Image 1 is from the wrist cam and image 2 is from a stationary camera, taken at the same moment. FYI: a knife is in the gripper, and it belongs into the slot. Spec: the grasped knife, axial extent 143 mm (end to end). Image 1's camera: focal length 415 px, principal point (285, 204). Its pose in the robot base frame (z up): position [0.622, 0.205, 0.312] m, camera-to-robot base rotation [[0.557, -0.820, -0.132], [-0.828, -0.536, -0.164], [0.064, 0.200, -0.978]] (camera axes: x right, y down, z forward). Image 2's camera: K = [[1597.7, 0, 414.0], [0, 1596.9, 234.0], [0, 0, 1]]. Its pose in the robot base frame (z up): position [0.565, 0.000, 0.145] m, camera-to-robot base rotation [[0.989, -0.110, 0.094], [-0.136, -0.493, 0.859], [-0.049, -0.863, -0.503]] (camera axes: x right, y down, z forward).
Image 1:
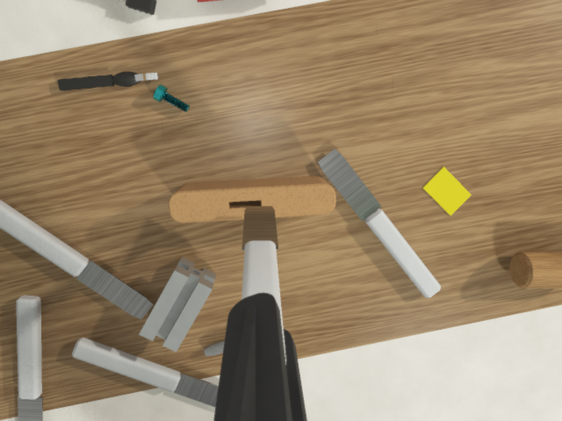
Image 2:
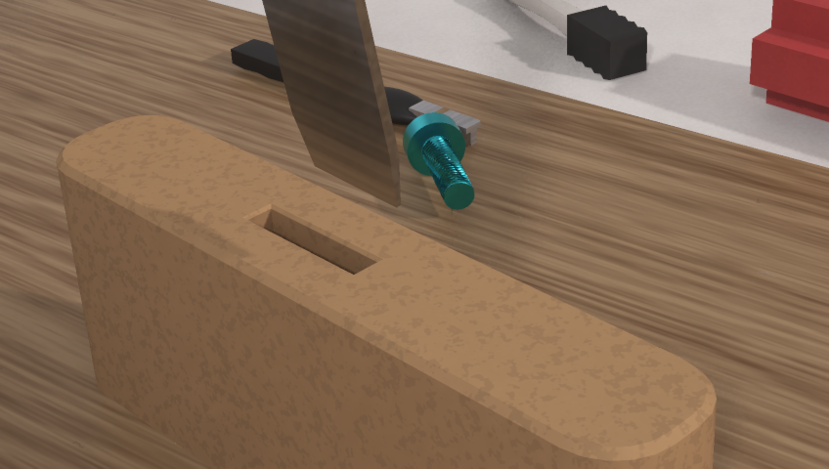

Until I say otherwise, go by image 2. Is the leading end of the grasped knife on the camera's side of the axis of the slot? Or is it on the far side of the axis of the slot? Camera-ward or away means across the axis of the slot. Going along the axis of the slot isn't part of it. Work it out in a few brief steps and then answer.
Tip at (356, 185), slot at (310, 237)
Gap along the axis ≈ 11.2 mm
Pushed straight in, it lands at (362, 261)
Its miss has a component of 28.6 px towards the camera
Scale that way ≈ 3.93 px/mm
Offset = 28.6 / 3.93 = 7.3 mm
So: camera's side

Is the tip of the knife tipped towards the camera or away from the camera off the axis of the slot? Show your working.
If it were straight, the knife would be seen about 62° from end-on
It's seen about 56° from end-on
Its rear end leans 62 - 56 = 6° towards the camera, so its tip points away from the camera
So: away

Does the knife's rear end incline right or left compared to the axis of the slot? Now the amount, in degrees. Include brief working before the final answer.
Tip at (356, 185)
20 mm back along its center line: (322, 46)
If it were straight, that would be at (345, 35)
The difference has a component of 23.4 px left
At about 8.55 px/mm, that's 23.4 / 8.55 = 2.7 mm
Its rear end leans asin(2.7 / 20) = 8° that way, so its tip points right
So: left, 8 deg

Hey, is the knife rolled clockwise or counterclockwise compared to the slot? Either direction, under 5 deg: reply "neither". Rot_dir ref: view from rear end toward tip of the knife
neither

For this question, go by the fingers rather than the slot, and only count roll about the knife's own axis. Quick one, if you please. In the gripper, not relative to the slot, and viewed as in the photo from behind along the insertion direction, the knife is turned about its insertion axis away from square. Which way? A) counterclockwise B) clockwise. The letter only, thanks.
B

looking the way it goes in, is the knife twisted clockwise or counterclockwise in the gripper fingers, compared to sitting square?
clockwise
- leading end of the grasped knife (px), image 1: (259, 206)
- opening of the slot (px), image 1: (245, 204)
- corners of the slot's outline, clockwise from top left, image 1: (228, 202), (260, 200), (261, 206), (229, 208)
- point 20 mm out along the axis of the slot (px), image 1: (244, 210)
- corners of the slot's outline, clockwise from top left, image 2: (247, 217), (270, 205), (377, 259), (354, 272)
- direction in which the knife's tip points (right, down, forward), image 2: [0.18, 0.79, 0.59]
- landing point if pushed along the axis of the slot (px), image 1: (259, 203)

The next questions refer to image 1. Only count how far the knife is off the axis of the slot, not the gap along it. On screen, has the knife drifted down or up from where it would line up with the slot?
Up

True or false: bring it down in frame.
True
